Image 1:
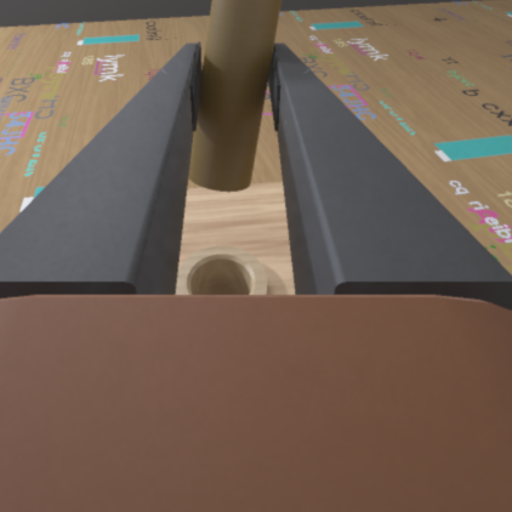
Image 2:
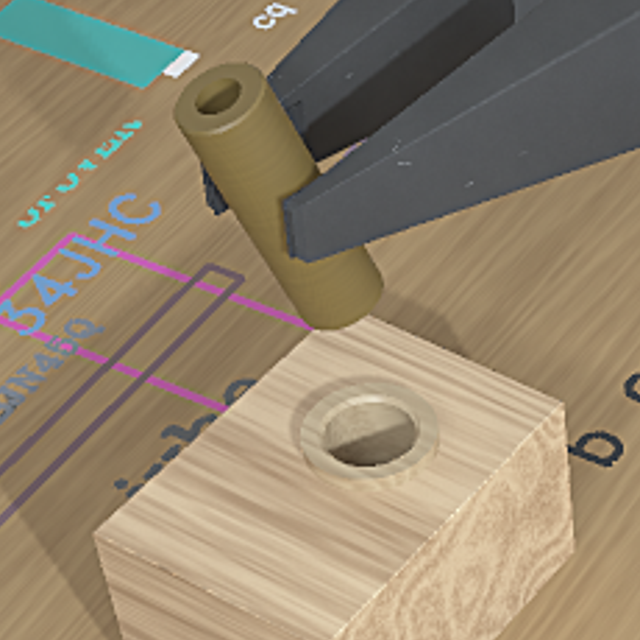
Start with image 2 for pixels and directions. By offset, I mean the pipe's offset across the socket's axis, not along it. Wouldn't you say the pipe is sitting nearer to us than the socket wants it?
Yes
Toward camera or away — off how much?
1 mm toward the camera.
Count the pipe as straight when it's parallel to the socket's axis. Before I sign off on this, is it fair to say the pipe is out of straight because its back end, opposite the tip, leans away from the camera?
No
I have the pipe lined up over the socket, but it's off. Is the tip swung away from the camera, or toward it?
Away from the camera.
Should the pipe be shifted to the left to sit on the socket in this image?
No
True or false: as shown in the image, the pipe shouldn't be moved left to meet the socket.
True
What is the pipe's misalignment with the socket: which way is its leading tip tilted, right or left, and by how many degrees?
Right, 17 degrees
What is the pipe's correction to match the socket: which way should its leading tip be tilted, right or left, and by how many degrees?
Left, 17 degrees
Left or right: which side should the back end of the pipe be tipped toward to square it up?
Right
